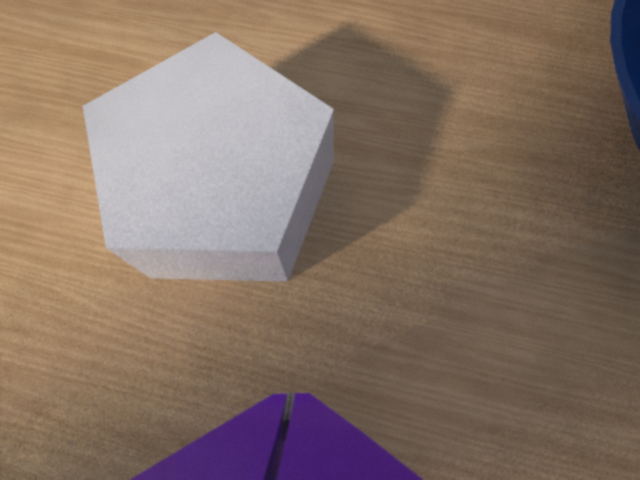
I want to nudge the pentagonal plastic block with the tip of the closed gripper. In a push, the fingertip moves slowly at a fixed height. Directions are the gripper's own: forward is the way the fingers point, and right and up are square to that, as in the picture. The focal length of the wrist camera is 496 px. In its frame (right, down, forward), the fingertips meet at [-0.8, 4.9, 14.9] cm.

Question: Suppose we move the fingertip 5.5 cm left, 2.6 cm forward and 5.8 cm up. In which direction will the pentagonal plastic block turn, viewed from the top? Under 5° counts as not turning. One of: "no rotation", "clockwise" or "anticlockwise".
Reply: clockwise

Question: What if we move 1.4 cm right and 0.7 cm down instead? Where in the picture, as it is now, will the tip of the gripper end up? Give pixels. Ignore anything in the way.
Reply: [337, 423]

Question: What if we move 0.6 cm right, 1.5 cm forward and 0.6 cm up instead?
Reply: [313, 366]

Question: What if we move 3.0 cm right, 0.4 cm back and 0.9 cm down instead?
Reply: [394, 433]
